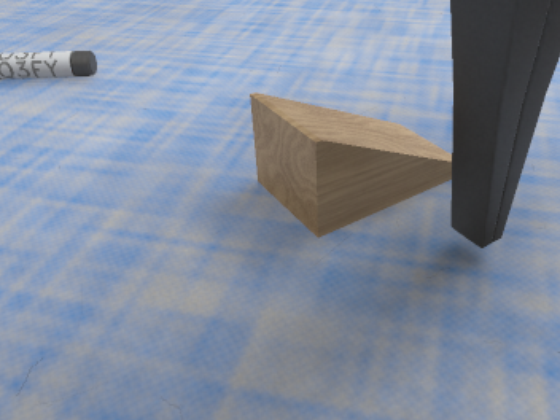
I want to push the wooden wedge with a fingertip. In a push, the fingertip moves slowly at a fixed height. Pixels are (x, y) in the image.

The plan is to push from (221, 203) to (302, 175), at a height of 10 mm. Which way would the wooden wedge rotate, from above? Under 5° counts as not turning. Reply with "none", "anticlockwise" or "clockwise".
none
